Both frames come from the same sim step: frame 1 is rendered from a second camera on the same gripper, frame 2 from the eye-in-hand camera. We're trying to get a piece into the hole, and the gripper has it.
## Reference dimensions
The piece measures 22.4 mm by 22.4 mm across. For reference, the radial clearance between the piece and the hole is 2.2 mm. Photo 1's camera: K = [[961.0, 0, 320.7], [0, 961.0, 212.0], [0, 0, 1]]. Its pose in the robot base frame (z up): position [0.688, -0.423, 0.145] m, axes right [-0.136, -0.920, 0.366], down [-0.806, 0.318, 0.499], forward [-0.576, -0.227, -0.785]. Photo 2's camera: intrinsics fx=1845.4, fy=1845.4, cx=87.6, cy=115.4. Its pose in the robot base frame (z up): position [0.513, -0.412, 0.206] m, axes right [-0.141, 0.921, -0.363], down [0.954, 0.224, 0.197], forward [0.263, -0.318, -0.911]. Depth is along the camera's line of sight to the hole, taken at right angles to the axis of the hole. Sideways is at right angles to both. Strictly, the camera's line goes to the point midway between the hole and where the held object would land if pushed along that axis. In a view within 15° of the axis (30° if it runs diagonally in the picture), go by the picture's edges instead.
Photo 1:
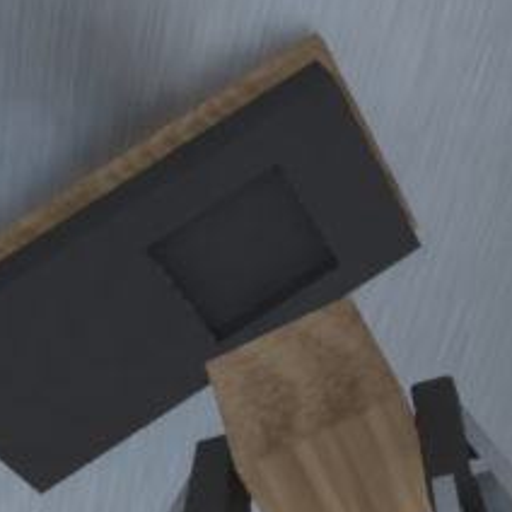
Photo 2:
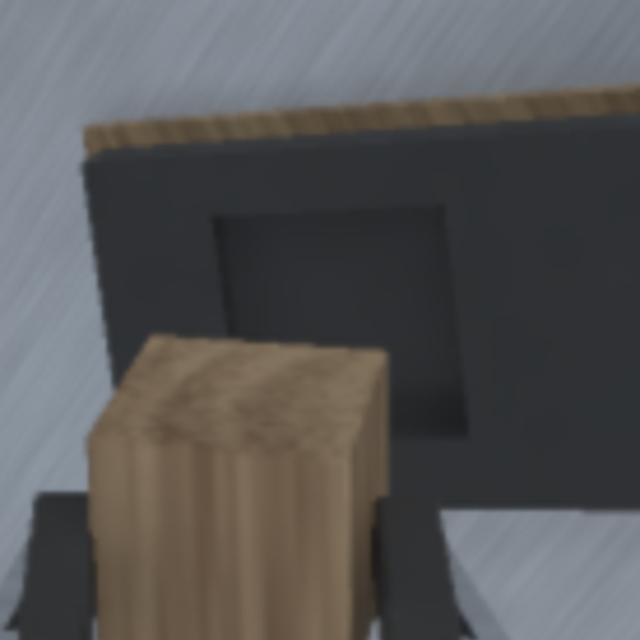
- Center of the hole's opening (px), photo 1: (246, 258)
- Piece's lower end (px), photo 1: (304, 381)
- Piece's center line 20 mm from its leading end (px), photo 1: (344, 476)
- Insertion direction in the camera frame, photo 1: [-0.37, -0.50, 0.79]
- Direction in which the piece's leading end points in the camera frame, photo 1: [-0.27, -0.46, 0.84]
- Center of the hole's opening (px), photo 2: (338, 325)
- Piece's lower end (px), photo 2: (270, 449)
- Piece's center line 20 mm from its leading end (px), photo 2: (224, 555)
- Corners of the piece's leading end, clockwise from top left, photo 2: (152, 334), (387, 349), (389, 565), (162, 542)
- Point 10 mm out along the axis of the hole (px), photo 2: (316, 353)
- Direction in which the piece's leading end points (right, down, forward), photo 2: [0.29, -0.29, 0.91]
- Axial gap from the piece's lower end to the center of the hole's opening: 0.0343 m
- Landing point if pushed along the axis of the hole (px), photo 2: (353, 339)
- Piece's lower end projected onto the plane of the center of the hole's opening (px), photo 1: (235, 256)

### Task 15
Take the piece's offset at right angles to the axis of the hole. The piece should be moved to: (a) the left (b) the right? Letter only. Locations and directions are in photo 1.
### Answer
b

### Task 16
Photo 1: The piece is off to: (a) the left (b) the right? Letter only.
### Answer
a

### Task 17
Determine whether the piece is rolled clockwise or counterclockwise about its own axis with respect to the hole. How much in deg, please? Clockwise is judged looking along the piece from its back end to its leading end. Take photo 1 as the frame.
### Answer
Clockwise, 6.8°

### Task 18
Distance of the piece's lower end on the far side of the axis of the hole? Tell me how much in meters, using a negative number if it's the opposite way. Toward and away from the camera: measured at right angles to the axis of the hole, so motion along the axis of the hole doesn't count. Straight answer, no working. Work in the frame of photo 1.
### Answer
-0.0015

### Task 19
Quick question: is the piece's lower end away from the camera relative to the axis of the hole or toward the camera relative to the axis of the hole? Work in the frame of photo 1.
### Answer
Toward

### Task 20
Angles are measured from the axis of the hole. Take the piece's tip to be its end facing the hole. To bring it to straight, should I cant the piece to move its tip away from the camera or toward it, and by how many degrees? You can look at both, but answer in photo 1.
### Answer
Tip toward the camera, 5.3°

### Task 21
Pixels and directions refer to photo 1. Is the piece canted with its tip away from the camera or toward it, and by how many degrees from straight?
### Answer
Tip away from the camera, 5.3°

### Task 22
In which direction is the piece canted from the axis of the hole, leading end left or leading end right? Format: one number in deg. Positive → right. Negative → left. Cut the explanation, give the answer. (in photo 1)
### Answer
4.1

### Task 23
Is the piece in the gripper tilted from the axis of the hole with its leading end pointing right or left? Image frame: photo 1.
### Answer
Right

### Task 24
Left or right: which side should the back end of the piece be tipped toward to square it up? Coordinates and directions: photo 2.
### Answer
Left

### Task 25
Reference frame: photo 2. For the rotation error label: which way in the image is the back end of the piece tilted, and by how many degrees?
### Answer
Right, 4.4°
